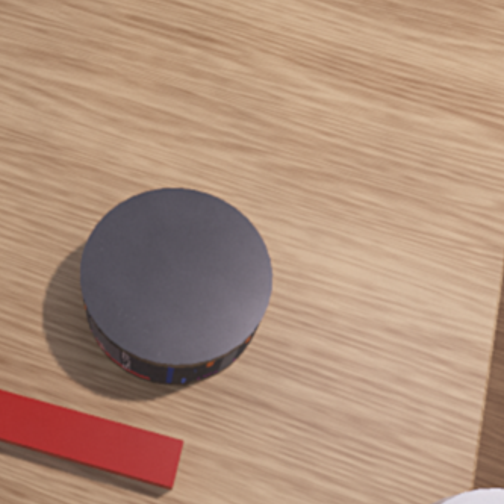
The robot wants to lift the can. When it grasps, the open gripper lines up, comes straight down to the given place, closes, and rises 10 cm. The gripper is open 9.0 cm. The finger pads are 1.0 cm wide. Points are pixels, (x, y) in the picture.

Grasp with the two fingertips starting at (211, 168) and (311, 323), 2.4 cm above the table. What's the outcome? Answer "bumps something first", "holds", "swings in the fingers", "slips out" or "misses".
slips out
